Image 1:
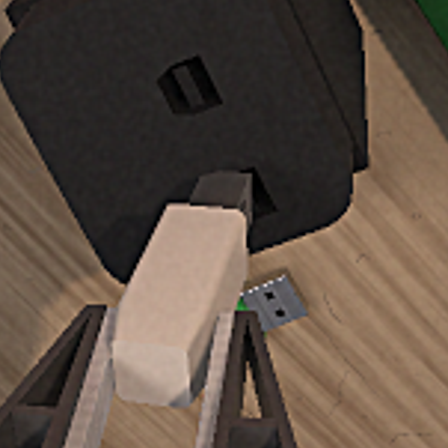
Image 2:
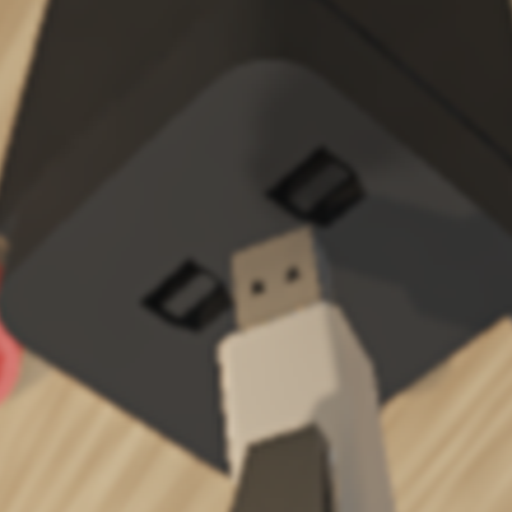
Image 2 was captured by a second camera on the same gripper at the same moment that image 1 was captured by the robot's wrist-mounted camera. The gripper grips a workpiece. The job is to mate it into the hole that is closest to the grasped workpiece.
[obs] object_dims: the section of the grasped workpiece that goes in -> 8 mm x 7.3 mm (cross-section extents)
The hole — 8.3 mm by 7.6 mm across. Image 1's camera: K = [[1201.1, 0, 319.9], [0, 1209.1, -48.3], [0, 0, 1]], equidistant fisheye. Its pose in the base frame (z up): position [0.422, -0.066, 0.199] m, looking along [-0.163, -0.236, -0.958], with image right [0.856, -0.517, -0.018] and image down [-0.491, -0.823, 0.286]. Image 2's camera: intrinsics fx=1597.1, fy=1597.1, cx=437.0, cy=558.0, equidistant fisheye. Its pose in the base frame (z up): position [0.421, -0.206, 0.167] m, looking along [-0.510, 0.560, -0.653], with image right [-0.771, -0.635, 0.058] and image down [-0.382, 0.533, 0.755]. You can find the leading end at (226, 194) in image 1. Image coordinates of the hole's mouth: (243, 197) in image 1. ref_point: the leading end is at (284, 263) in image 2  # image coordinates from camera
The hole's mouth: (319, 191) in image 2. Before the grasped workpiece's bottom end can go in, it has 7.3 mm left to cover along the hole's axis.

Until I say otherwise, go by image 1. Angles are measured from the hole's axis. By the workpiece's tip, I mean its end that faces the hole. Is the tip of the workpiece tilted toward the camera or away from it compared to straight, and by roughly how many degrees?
Toward the camera, 4.6°
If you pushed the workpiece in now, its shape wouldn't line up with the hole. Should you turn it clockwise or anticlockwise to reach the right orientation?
Turn it anticlockwise.
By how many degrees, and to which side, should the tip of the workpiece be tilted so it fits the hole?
6.7° to the left
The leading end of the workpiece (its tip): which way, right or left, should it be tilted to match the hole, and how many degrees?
Left, 6.7°
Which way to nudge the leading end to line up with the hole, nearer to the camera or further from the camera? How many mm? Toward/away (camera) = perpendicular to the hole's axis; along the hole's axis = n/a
4.0 mm further
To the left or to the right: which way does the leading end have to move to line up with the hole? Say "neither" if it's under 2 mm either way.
right
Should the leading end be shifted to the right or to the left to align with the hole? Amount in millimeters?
2.5 mm right
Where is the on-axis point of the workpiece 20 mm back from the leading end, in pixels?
(193, 273)
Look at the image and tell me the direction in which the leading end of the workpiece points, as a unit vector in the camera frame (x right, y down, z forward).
[0.15, -0.34, 0.93]
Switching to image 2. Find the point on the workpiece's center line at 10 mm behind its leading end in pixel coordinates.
(294, 338)
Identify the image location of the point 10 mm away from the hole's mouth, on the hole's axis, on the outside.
(319, 253)
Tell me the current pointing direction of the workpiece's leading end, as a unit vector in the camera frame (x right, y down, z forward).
[-0.15, -0.81, 0.57]
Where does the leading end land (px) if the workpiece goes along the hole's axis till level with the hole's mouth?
(285, 218)
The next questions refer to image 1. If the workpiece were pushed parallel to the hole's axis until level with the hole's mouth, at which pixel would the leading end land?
(230, 171)
